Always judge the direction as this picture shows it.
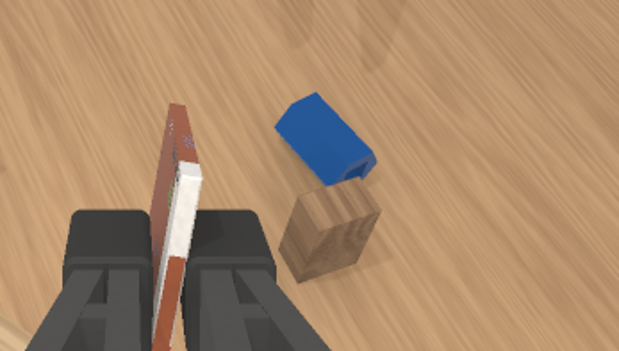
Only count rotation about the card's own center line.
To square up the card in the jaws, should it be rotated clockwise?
no
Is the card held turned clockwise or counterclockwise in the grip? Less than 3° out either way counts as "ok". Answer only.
clockwise
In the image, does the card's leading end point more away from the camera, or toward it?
away
